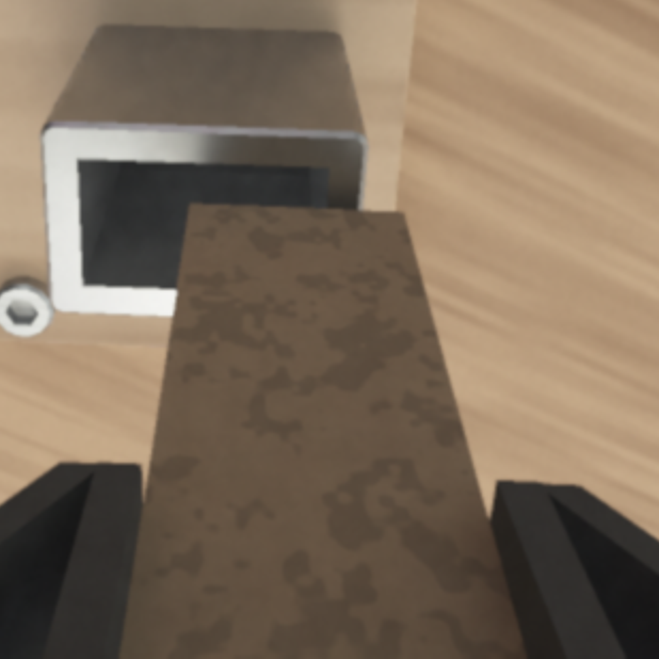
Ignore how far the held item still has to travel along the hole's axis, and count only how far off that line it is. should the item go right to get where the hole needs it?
no
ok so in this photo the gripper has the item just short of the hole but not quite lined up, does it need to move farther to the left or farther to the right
farther to the left
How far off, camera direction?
0.9 mm too far from the camera.
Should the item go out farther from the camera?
No
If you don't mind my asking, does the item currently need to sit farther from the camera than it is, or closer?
closer
